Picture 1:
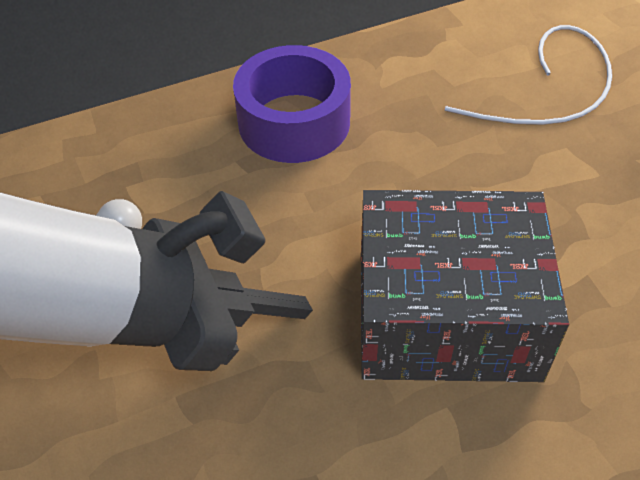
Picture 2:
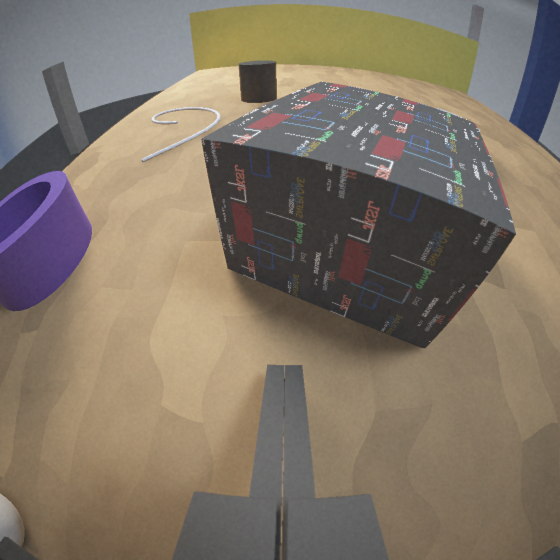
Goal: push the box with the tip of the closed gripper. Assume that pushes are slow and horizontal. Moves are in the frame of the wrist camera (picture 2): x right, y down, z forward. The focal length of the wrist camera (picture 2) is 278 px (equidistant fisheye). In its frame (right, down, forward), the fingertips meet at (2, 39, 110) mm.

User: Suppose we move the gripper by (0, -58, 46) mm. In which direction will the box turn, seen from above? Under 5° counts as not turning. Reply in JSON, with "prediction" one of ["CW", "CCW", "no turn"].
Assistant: {"prediction": "CW"}

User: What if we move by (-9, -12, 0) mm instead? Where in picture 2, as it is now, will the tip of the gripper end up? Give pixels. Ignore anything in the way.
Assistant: (263, 345)

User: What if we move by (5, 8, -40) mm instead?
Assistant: (304, 443)

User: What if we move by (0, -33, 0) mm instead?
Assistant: (284, 294)
